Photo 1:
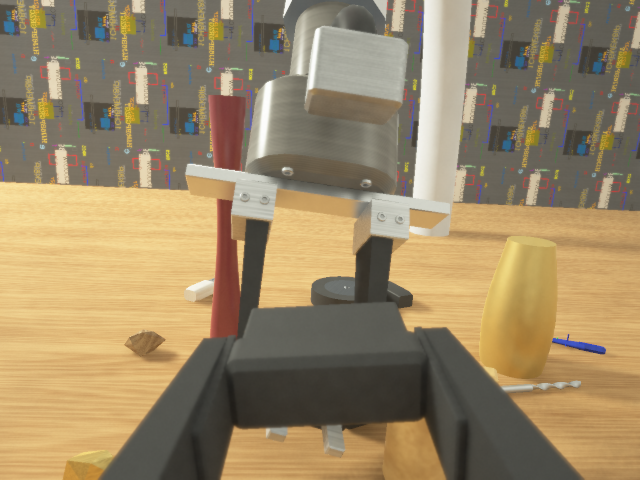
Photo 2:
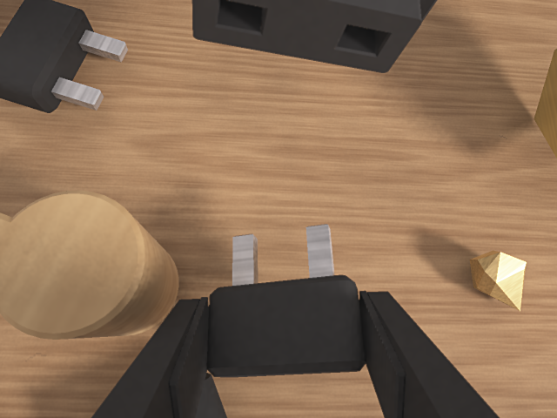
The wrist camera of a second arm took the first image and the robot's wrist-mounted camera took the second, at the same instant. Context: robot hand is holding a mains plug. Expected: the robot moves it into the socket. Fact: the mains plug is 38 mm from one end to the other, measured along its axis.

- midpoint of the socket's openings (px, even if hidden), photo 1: (324, 328)
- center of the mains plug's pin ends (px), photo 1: (306, 445)
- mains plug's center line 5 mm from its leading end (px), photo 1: (305, 434)
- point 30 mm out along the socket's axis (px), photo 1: (322, 286)
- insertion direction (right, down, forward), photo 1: [0.01, 0.28, -0.96]
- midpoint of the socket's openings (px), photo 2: (302, 30)
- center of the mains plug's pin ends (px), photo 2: (280, 231)
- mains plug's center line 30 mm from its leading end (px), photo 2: (285, 338)
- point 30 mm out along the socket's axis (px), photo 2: (296, 187)
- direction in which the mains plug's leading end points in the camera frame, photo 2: [-0.03, -0.91, 0.42]
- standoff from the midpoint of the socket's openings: 20.7 mm
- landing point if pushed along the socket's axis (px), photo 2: (284, 167)

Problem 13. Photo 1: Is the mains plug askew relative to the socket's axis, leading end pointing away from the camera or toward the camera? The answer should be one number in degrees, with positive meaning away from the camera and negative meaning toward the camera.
6

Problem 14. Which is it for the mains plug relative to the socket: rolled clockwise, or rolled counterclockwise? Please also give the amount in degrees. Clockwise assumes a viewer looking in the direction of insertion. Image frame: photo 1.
counterclockwise, 26°

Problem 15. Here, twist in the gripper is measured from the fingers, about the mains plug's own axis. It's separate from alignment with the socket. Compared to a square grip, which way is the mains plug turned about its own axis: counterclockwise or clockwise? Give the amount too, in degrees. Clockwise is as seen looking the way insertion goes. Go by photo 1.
counterclockwise, 14°

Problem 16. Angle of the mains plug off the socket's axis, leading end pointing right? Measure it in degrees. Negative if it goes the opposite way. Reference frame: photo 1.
4

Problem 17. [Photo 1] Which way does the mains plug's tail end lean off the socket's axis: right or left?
left

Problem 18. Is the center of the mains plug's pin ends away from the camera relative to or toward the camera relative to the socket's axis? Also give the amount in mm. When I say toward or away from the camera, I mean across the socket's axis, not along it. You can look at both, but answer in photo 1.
away, 55.2 mm

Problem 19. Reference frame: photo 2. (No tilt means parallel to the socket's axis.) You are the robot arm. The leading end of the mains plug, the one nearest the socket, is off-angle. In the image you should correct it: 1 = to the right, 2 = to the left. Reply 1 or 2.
1

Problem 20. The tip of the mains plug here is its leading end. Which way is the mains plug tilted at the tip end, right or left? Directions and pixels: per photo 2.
Left
